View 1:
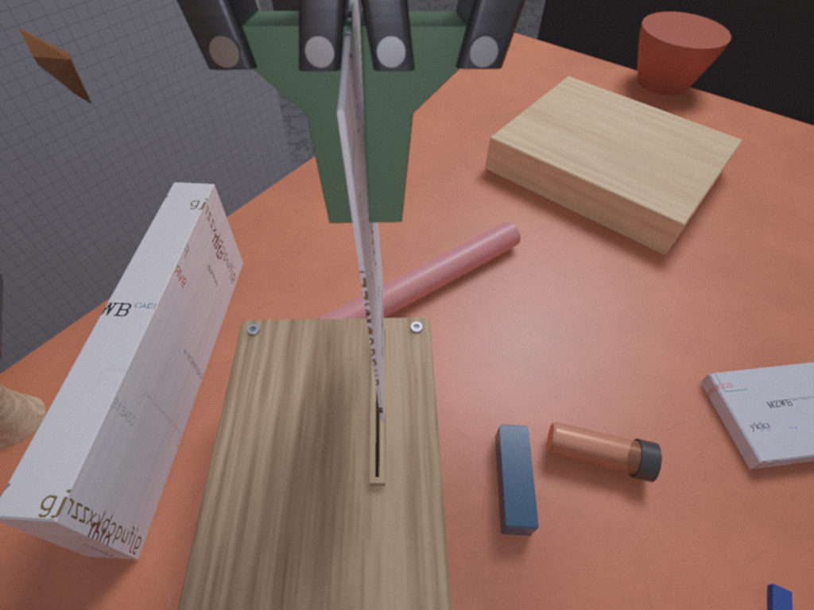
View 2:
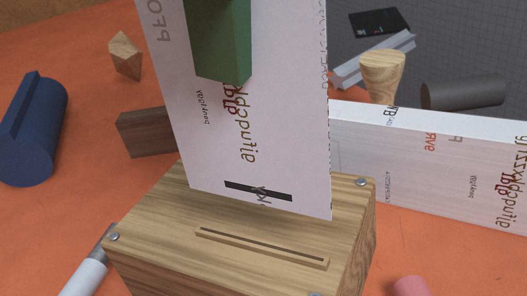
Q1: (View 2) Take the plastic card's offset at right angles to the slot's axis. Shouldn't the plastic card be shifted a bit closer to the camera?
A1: No
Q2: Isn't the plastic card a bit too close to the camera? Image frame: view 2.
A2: Yes
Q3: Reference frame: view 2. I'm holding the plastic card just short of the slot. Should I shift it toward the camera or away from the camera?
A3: I should shift it away from the camera.
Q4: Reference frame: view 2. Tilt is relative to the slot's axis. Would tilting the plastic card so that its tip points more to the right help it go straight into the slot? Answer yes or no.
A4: yes
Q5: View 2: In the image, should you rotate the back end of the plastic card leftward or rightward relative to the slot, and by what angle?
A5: Leftward, 3.4°
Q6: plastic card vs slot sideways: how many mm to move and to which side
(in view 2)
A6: 3 mm, left
